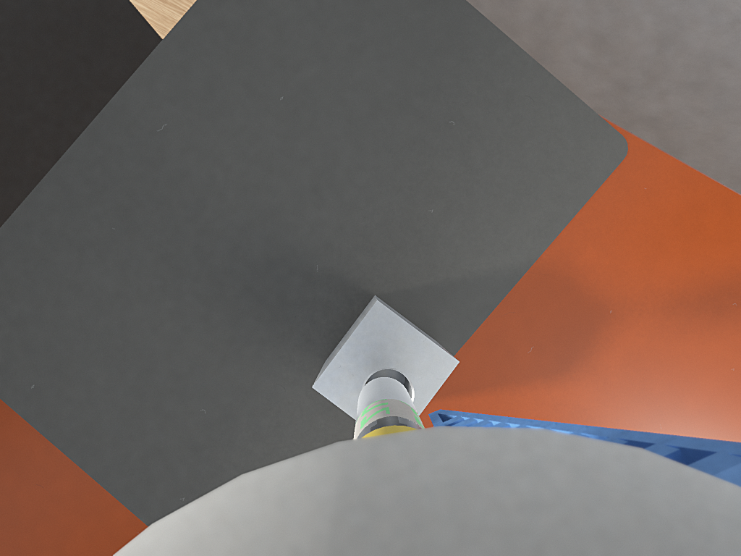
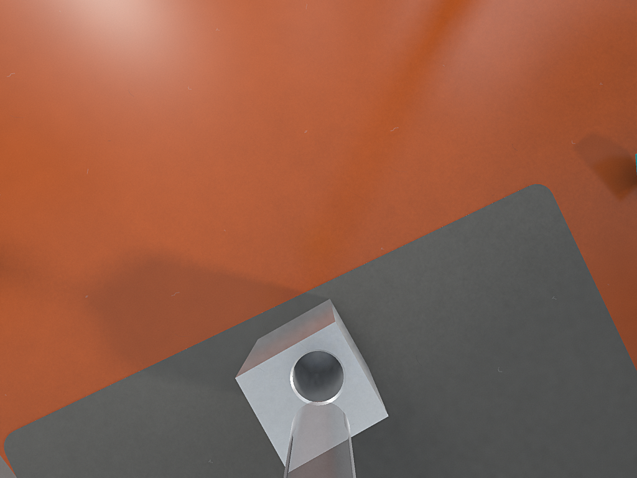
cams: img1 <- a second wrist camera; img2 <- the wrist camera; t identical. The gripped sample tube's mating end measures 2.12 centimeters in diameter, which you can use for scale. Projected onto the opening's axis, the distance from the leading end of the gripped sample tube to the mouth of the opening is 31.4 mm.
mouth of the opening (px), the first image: [387, 394]
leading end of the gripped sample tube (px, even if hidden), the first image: [384, 403]
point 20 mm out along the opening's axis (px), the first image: [390, 407]
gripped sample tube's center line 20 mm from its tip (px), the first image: [386, 416]
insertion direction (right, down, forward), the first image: [0.00, 0.00, 1.00]
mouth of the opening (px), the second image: [318, 377]
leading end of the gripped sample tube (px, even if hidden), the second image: [320, 427]
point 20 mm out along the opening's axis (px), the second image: [318, 397]
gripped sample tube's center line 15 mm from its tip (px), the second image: [320, 454]
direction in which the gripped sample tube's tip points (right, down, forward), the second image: [0.02, -0.06, 1.00]
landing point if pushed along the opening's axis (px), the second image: [319, 390]
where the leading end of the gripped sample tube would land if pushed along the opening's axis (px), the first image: [381, 383]
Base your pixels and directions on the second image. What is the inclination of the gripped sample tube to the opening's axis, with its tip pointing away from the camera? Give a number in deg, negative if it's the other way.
-3.4
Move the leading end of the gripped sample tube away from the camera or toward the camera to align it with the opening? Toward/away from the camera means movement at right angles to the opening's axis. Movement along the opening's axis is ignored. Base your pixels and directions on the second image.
toward
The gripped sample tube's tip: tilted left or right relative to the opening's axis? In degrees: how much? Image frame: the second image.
1.4° right
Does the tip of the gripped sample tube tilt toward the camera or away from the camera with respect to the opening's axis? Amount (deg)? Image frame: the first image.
3.7° away
